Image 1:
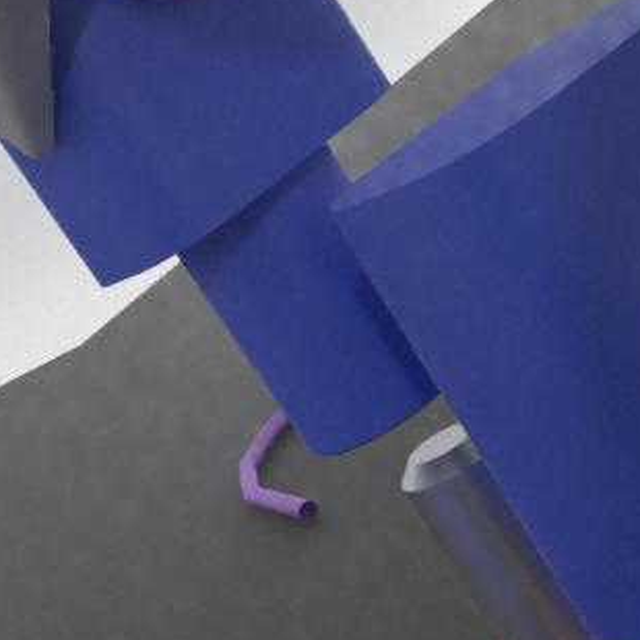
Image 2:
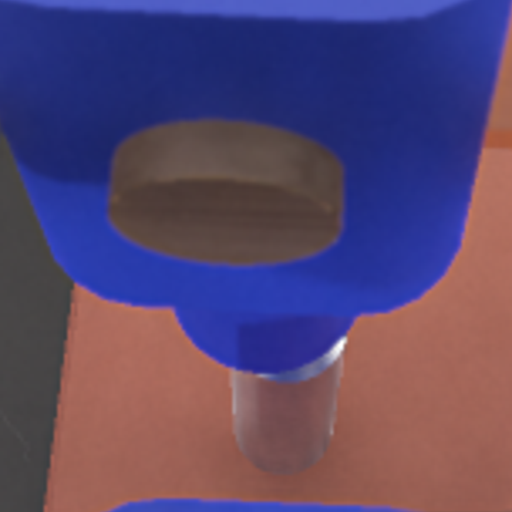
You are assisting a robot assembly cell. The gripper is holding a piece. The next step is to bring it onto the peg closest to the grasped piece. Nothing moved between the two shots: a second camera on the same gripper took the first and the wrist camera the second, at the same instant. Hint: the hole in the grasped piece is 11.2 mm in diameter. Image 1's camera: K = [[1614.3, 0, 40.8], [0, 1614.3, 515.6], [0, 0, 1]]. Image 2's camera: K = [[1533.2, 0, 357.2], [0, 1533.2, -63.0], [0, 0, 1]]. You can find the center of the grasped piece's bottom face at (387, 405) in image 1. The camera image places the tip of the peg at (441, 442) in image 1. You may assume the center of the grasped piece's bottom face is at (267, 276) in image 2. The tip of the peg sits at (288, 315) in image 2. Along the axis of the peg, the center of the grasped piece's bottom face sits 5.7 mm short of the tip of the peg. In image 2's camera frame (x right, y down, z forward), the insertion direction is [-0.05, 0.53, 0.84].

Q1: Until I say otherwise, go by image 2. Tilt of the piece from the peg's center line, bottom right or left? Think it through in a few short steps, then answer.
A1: Bottom at (267, 276)
30 mm back along its center line: (255, 121)
If it were straight, that would be at (268, 121)
The difference has a component of 13.1 px left
At about 14.96 px/mm, that's 13.1 / 14.96 = 0.9 mm
Its rear end leans asin(0.9 / 30) = 2° that way, so its bottom points right
Final answer: right
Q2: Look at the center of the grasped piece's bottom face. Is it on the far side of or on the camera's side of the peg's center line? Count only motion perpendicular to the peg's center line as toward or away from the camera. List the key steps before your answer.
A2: Image 2: bottom at (267, 276), peg at (288, 315)
Image 1: bottom at (387, 405), peg at (441, 442)
Let g be the gap along the axis, d the offset away from image 2's camera, and s the offset to the right in image 2
s ≈ -1.9 mm
In image 2 it looks 3.1 mm out along the axis: 0.32 g + 0.95 d + 0.02 s = 3.1
In image 1 it looks 5.5 mm out along the axis: 0.96 g + 0.23 d + 0.16 s = 5.5
Solving: g = 5.7 mm, d = 1.4 mm
Final answer: far side
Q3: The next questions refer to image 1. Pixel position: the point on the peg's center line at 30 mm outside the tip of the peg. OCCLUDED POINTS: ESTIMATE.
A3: (270, 167)
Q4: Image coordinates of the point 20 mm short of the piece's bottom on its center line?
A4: (268, 226)
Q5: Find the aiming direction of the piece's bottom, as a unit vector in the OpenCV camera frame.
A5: [0.58, 0.79, 0.19]
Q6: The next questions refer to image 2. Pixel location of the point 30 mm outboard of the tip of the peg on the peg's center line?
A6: (294, 176)
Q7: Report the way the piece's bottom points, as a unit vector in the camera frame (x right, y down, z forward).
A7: [-0.02, 0.53, 0.85]
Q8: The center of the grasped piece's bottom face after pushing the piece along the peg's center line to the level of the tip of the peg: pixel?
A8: (267, 299)
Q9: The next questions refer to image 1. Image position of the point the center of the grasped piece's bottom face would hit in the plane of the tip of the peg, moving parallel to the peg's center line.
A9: (419, 455)
